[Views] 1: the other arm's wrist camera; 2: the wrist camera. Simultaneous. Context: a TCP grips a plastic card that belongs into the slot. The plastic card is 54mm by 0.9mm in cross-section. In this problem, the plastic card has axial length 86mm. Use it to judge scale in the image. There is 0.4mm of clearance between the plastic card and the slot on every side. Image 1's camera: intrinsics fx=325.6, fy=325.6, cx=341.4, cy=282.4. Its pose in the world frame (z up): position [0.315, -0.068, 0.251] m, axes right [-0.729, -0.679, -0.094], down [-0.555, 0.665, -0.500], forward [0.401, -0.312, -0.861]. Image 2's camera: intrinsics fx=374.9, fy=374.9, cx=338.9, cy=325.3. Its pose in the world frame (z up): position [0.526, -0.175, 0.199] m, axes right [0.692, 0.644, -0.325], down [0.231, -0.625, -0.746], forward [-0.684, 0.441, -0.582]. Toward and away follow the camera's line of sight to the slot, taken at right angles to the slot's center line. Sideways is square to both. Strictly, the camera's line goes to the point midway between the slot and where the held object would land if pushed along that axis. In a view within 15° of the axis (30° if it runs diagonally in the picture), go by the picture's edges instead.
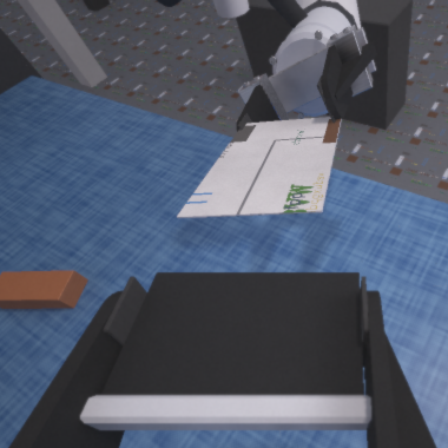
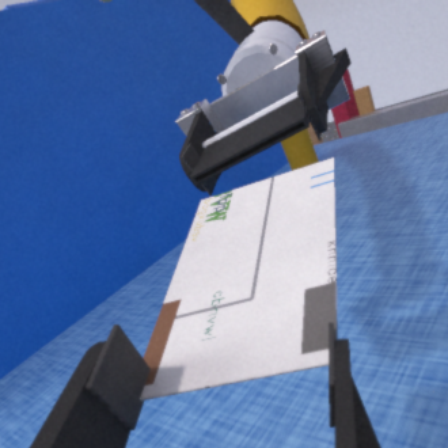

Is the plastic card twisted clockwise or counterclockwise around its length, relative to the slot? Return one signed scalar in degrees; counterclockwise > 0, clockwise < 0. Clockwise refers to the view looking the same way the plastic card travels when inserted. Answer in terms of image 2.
-6

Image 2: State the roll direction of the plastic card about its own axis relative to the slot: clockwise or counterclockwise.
Clockwise

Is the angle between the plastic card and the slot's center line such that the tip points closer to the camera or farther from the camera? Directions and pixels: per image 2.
Closer

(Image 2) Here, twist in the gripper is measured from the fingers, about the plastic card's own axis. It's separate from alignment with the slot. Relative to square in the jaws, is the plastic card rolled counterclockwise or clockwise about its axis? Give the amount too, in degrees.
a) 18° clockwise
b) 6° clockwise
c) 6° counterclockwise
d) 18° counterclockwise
d

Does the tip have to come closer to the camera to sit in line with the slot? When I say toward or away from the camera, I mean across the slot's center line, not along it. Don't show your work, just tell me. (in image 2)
No

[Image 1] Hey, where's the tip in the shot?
(247, 214)

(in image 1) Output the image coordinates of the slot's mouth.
(259, 276)

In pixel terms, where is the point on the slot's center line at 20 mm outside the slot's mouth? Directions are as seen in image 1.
(269, 229)

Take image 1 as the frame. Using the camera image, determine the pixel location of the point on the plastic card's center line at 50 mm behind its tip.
(277, 151)

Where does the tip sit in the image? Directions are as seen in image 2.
(265, 180)

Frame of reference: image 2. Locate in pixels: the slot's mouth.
(247, 152)

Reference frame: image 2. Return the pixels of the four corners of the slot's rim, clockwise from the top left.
(195, 177), (301, 122), (303, 126), (198, 181)

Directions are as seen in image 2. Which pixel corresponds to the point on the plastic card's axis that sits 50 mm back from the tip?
(246, 274)

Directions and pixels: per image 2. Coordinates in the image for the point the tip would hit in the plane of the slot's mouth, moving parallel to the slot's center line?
(271, 149)

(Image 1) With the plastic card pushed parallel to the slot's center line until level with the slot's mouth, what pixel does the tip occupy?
(228, 283)
